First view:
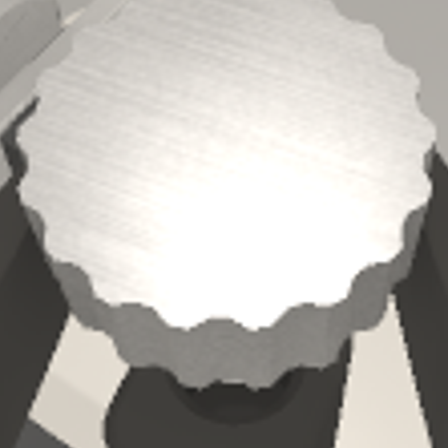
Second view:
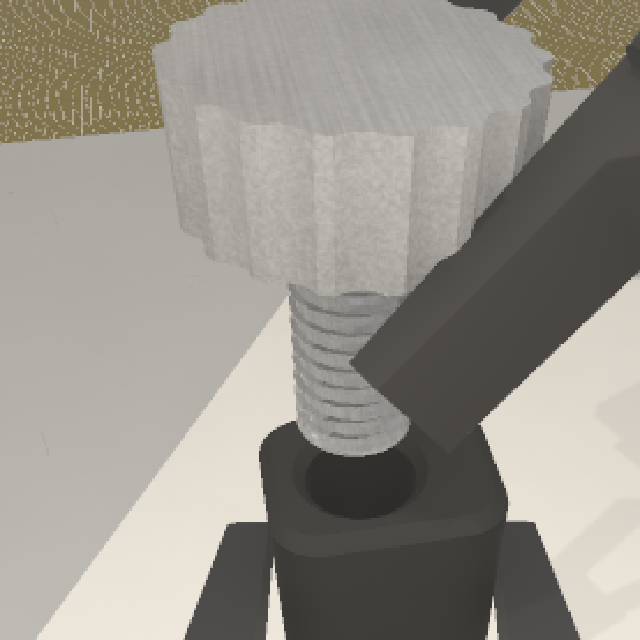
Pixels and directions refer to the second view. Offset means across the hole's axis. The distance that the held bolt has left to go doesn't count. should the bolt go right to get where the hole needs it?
yes
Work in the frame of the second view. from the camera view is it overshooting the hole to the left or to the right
to the left
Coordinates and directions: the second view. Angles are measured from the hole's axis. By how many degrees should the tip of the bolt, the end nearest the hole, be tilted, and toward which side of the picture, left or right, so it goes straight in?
2° to the right
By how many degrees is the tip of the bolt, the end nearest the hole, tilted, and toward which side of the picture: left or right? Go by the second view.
2° to the left
